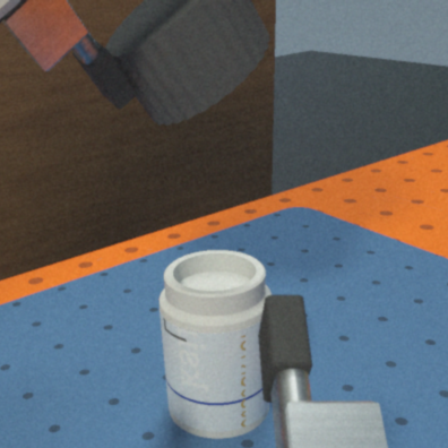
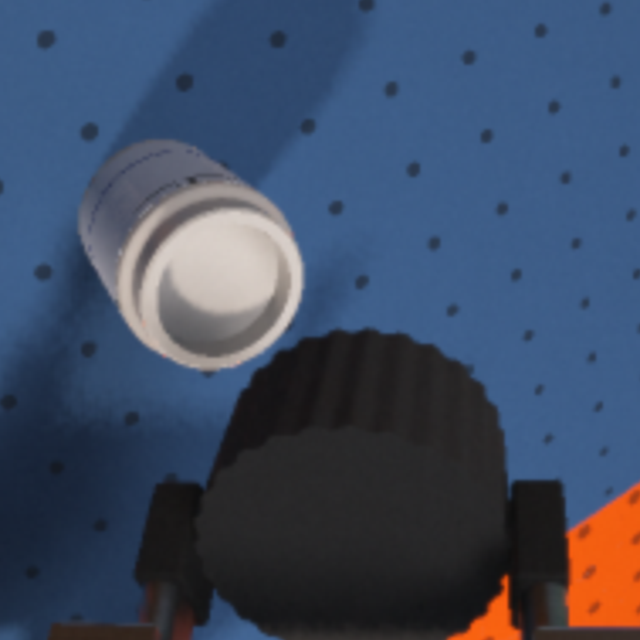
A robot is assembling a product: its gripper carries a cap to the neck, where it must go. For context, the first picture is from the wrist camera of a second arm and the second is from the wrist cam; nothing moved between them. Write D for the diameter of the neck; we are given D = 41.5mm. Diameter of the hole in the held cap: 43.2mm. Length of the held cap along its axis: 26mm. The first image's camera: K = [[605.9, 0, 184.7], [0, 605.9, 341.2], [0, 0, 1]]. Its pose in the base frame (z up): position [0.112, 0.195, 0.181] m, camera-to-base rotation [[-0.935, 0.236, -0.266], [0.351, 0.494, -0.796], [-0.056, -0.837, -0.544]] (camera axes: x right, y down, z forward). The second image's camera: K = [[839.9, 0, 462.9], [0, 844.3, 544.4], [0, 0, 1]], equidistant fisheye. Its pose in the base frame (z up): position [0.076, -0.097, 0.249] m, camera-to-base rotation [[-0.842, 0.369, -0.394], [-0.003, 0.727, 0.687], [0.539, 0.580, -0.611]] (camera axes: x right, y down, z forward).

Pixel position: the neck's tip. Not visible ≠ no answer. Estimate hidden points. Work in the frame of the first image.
(214, 270)
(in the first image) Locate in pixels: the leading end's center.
(207, 76)
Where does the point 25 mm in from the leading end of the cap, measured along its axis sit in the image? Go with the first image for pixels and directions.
(165, 9)
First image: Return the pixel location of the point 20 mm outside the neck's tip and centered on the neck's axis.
(212, 224)
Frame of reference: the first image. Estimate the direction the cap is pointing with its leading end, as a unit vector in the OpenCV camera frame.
[0.55, 0.58, 0.60]
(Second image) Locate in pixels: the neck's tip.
(225, 292)
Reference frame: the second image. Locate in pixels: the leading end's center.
(366, 450)
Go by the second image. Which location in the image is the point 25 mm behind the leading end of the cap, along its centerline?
(351, 551)
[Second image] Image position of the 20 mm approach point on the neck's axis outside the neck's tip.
(254, 324)
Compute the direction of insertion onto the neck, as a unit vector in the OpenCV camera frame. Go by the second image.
[-0.54, -0.58, 0.61]
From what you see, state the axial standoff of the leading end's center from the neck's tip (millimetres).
74 mm
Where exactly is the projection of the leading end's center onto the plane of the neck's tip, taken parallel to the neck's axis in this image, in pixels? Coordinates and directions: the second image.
(224, 294)
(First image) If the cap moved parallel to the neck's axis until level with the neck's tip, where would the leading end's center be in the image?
(214, 271)
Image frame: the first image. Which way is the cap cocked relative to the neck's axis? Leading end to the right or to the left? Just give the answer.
right
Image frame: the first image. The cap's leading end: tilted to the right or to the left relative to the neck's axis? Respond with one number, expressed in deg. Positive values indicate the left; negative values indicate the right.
-30
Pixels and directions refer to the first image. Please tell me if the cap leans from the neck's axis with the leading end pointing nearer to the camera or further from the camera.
further
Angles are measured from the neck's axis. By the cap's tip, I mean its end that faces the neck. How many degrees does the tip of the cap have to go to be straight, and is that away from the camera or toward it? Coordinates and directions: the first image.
13°, toward the camera
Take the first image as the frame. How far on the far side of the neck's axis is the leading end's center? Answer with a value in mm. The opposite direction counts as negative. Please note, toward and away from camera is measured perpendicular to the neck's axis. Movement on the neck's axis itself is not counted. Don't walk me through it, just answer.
-1
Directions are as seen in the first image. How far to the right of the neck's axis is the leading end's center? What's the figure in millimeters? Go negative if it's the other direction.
0
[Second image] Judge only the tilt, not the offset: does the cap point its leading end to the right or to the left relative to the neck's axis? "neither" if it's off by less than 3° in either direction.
right
